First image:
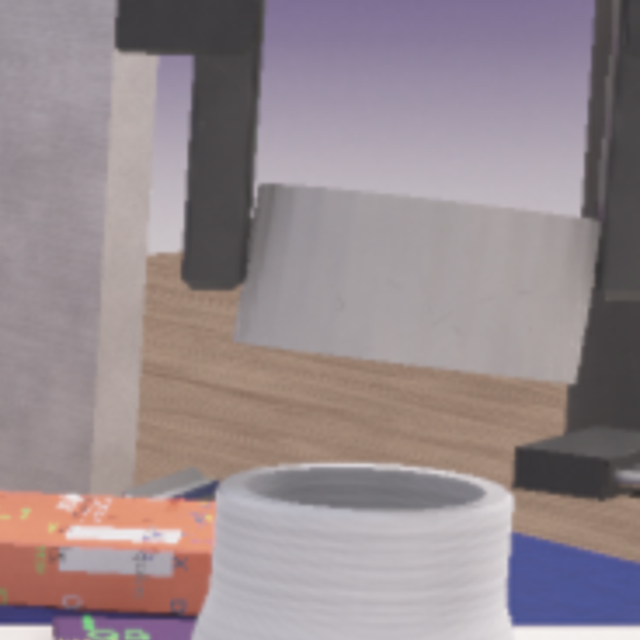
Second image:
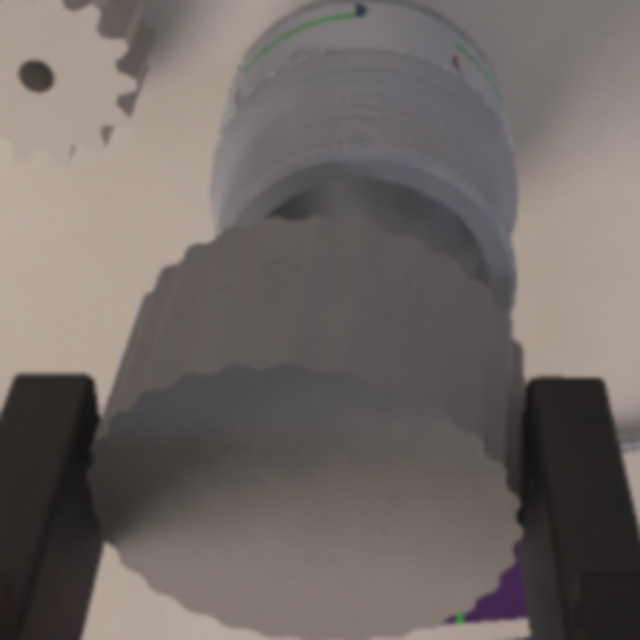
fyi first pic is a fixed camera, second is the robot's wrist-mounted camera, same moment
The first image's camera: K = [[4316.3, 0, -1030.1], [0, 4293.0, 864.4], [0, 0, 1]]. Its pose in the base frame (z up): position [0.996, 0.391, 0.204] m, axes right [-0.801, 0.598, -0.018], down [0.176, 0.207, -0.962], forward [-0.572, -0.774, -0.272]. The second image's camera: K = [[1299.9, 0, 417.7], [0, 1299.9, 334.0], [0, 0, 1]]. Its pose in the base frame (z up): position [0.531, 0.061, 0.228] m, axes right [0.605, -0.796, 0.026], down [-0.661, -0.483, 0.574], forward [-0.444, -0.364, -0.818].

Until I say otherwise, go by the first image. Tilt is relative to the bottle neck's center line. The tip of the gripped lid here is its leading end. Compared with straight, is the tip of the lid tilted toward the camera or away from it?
The tip is tilted 8° toward the camera.
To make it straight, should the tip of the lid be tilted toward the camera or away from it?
The tip should be tilted 8° away from the camera.
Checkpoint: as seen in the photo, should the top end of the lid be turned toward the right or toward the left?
left
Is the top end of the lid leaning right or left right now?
Right
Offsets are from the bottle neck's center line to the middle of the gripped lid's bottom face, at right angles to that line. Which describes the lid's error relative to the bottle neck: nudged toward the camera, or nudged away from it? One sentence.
It's nudged toward the camera.
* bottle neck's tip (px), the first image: (363, 488)
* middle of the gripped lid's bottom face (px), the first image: (401, 362)
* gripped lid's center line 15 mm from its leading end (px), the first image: (419, 260)
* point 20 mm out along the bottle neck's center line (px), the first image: (373, 355)
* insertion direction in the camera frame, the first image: [0.02, 0.96, 0.27]
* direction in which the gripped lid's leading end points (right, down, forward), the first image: [-0.12, 0.98, 0.16]
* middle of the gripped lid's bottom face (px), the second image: (329, 370)
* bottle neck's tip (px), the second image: (363, 291)
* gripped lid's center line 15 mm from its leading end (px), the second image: (313, 461)
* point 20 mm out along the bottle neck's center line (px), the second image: (362, 379)
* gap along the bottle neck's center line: 19.3 mm
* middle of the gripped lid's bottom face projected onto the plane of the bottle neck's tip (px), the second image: (333, 286)
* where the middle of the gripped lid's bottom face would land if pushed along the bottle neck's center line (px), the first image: (392, 490)
